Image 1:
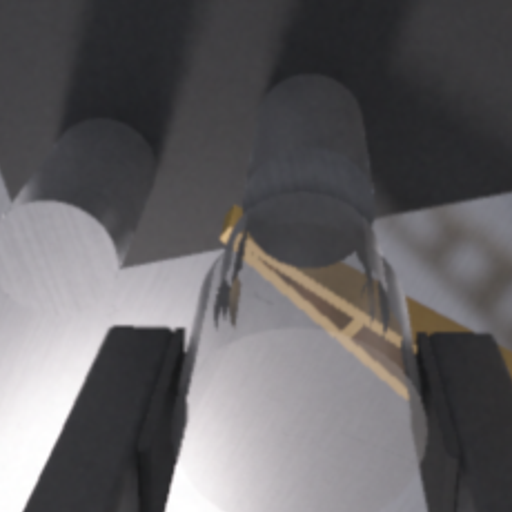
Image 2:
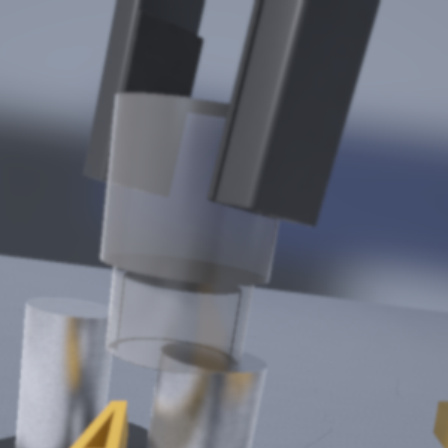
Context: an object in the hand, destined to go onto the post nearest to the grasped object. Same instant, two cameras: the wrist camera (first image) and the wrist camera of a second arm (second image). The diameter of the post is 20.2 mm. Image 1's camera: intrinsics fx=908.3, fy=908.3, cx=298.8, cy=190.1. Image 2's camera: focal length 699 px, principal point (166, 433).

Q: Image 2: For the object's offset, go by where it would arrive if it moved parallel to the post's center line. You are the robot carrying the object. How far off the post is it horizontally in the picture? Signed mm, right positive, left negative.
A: -7.5 mm
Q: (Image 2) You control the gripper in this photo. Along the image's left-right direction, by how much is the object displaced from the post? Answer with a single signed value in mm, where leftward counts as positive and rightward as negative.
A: +7.5 mm
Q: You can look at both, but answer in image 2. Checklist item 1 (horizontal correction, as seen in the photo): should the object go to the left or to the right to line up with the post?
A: Right
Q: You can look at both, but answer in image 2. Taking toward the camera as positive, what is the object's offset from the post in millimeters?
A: 4.9 mm
